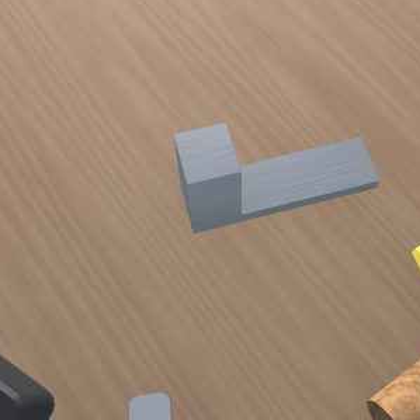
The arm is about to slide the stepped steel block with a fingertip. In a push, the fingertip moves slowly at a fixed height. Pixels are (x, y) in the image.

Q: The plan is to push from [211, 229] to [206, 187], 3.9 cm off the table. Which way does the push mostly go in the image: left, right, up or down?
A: up

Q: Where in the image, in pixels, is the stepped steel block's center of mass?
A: [238, 179]

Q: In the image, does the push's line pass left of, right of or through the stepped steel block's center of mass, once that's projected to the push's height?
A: Left of it

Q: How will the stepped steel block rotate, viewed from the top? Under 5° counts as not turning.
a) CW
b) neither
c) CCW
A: a
